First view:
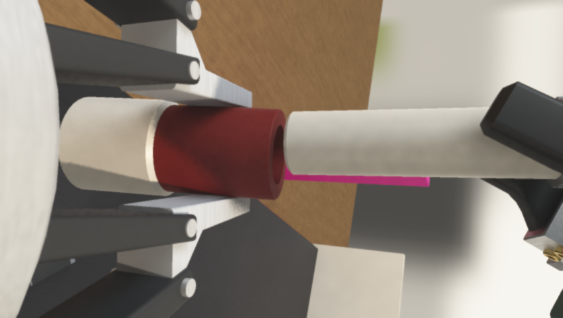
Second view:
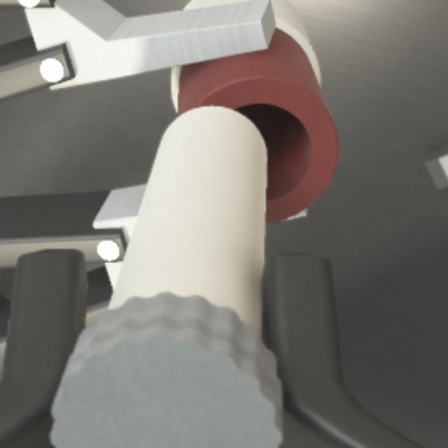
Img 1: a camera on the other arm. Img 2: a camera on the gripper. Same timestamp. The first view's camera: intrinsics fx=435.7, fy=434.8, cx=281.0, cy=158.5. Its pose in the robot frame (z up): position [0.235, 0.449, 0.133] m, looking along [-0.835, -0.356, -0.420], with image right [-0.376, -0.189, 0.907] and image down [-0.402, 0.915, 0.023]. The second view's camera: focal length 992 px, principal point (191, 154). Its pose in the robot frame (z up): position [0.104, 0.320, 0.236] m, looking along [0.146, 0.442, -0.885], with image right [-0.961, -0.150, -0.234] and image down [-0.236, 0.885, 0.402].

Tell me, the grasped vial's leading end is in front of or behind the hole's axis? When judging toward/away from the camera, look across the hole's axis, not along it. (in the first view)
In front
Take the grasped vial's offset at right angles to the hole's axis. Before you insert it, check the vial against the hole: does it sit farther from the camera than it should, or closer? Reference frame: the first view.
Closer
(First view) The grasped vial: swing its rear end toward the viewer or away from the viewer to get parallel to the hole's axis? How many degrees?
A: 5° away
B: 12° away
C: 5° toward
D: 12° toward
A
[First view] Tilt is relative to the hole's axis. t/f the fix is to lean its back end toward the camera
false
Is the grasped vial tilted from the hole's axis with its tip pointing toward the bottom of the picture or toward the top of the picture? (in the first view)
Down
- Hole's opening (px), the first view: (279, 154)
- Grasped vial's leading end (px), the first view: (291, 143)
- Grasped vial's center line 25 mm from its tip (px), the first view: (375, 142)
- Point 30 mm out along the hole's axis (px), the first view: (374, 160)
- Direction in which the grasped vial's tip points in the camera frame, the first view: [-0.96, -0.01, 0.27]
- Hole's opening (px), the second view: (258, 153)
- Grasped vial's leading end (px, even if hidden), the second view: (213, 155)
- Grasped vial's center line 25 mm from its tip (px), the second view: (203, 214)
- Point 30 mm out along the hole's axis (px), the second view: (271, 229)
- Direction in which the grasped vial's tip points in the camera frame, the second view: [0.08, -0.36, 0.93]
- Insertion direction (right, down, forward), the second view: [-0.01, -0.39, 0.92]
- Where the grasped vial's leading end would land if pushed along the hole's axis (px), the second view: (212, 144)
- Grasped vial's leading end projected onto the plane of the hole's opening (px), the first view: (274, 142)
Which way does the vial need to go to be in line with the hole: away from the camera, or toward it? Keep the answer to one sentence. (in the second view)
It needs to go away from the camera.
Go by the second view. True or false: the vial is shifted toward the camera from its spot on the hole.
True
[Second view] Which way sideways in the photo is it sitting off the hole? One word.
left
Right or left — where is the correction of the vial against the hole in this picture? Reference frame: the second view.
Right
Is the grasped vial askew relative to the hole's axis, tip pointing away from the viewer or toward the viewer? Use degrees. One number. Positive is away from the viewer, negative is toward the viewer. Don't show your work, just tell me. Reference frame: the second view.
3
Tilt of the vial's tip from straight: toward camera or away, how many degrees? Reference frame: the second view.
Away, 3°
